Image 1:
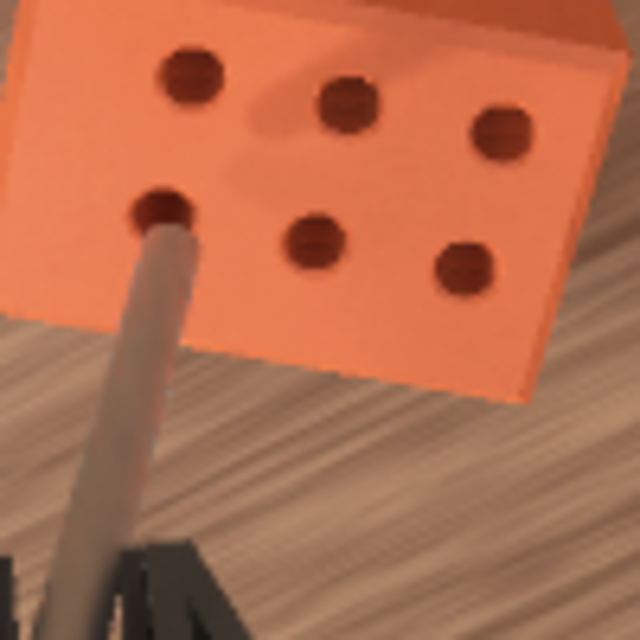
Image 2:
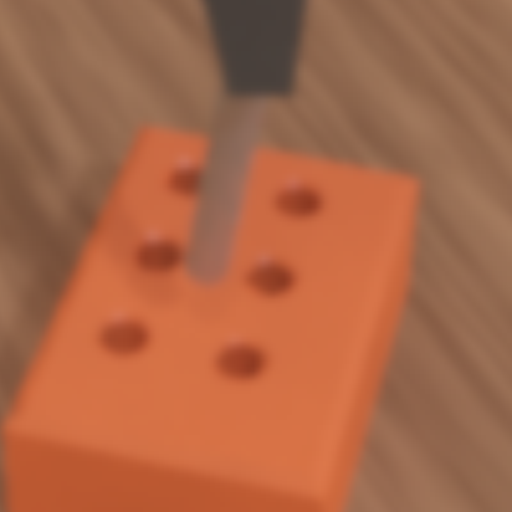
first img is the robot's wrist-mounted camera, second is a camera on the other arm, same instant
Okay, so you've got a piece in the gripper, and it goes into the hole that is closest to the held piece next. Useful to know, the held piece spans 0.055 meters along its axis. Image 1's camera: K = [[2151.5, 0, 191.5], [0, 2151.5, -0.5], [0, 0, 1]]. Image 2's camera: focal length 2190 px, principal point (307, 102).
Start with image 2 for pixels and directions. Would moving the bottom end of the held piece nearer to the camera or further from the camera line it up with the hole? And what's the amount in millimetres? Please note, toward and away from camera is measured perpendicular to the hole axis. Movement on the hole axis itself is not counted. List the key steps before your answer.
Image 2: tip at (205, 267), hole at (240, 358)
Image 1: tip at (171, 249), hole at (163, 218)
Let g be the gap along the axis, d the offset away from image 2's camera, and s the offset to the right in image 2
s ≈ -4.6 mm
In image 2 it looks 10.8 mm out along the axis: 0.68 g + 0.73 d + 0.01 s = 10.8
In image 1 it looks 0.9 mm across the axis (right is positive): 0.99 d + 0.1 s = 0.9
Solving: g = 14.5 mm, d = 1.4 mm
Final answer: 1.4 mm nearer
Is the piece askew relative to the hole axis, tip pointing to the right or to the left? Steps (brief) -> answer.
Tip at (205, 267)
20 mm back along its center line: (227, 163)
If it were straight, that would be at (208, 144)
The difference has a component of 20.0 px to the right
At about 8.71 px/mm, that's 20.0 / 8.71 = 2.3 mm
Its back end leans asin(2.3 / 20) = 7° that way, so its tip points to the left
Final answer: Left
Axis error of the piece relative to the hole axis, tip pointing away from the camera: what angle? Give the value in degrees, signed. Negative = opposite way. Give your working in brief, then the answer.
If it were straight, the piece would be seen about 45° from end-on
It's seen about 37° from end-on
Its back end leans 45 - 37 = 8° nearer to the camera, so its tip points further from the camera
Final answer: 8
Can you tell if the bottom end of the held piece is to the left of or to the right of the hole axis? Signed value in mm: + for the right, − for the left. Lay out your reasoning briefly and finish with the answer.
Tip at (205, 267), hole at (240, 358)
Gap along the axis ≈ 14.5 mm
Pushed straight in, it lands at (204, 349)
Its miss has a component of 36.9 px to the left
Scale that way ≈ 7.98 px/mm
Offset = 36.9 / 7.98 = 4.6 mm
Final answer: -4.6
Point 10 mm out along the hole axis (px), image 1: (160, 269)
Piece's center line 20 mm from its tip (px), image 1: (134, 391)
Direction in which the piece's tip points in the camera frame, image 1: [0.15, -0.49, 0.86]
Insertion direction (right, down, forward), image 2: [-0.05, 0.76, 0.65]
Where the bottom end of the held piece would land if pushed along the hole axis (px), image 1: (175, 175)
